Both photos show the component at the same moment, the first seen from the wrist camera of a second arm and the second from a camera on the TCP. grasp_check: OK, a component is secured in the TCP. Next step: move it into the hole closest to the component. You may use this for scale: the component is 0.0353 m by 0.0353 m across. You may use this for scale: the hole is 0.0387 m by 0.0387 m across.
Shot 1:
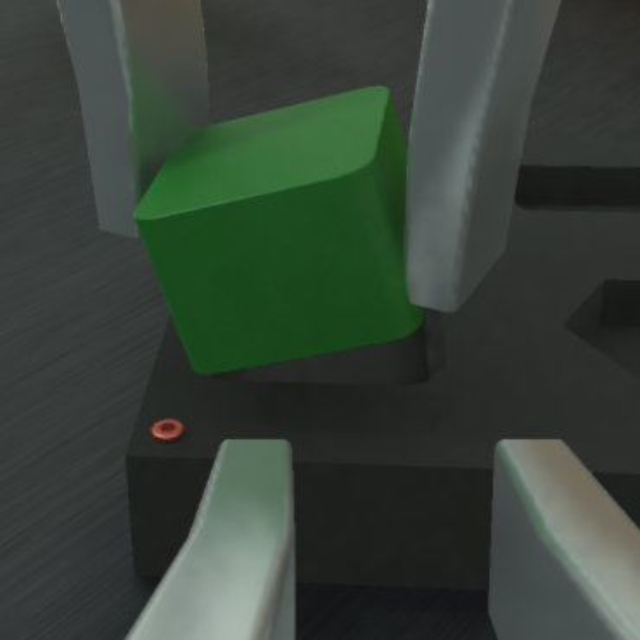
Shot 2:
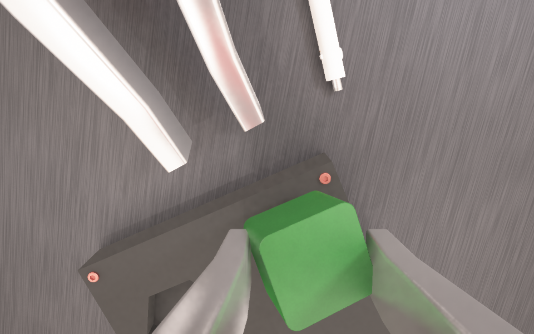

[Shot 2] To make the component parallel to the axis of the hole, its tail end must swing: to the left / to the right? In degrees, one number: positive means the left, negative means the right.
16
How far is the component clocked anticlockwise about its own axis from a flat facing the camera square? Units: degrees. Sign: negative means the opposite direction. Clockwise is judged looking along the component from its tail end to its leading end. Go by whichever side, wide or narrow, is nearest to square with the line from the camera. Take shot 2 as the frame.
-27
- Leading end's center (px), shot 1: (316, 299)
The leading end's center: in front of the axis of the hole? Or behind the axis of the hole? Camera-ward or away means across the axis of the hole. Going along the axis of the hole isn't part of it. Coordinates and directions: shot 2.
In front
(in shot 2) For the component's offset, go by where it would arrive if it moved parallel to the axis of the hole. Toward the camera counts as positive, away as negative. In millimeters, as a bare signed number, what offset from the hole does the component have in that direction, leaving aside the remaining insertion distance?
20.8
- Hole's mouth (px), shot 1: (320, 318)
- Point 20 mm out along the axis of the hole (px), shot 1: (321, 215)
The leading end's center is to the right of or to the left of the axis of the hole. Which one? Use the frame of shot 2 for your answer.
Left
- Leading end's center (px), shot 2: (295, 244)
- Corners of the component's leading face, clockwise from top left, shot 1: (232, 268), (432, 227), (421, 336), (186, 380)
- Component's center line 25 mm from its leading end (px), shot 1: (268, 154)
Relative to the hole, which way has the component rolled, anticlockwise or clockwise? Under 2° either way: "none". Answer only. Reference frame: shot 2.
Clockwise
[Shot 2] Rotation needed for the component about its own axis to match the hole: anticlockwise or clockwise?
Anticlockwise
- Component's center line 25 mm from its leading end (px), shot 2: (320, 265)
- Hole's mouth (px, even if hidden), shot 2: (311, 270)
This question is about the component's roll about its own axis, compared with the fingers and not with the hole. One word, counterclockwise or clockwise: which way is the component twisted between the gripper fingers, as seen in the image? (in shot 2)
counterclockwise
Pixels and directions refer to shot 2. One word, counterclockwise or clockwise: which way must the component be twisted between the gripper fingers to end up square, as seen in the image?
clockwise
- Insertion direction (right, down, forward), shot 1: [0.01, 0.90, 0.43]
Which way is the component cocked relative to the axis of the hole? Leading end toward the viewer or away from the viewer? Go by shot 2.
Away
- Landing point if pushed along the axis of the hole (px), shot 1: (316, 382)
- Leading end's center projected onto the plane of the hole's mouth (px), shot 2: (293, 229)
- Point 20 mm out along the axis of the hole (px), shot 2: (317, 294)
